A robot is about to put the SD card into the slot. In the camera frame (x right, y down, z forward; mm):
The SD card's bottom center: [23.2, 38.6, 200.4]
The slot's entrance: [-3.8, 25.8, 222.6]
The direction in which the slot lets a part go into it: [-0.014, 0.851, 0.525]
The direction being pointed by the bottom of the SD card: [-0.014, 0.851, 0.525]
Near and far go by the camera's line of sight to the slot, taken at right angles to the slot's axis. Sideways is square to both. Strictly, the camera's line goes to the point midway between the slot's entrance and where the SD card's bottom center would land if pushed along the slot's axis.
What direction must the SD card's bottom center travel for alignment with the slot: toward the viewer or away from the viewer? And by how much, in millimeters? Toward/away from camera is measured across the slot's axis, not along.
away, 23.7 mm
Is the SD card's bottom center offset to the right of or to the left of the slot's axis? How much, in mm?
right, 28.8 mm
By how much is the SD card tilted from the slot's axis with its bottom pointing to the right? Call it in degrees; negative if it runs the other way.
0.0
